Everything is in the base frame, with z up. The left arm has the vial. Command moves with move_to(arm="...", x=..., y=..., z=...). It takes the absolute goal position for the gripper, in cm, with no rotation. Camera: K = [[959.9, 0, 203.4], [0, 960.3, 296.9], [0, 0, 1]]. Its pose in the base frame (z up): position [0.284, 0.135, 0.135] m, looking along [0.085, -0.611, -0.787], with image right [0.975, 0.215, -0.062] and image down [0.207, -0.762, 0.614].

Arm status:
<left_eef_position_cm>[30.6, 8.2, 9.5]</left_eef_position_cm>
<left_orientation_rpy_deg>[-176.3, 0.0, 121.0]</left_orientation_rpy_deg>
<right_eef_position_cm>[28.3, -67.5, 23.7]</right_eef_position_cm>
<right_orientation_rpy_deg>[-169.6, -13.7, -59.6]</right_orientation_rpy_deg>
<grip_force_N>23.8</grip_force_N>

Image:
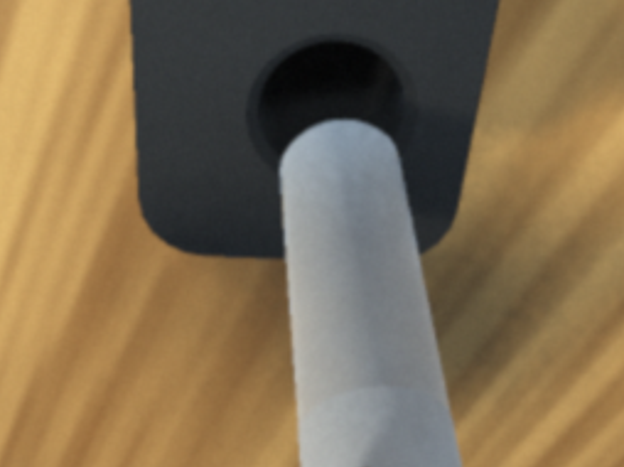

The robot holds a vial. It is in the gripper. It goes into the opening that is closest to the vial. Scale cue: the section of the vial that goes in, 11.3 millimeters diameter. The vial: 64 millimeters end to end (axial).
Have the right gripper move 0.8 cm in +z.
move_to(arm="right", x=28.3, y=-67.5, z=24.5)

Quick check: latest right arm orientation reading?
[-169.6, -13.7, -59.6]

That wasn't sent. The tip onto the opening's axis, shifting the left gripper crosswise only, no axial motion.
move_to(arm="left", x=30.4, y=8.6, z=9.5)
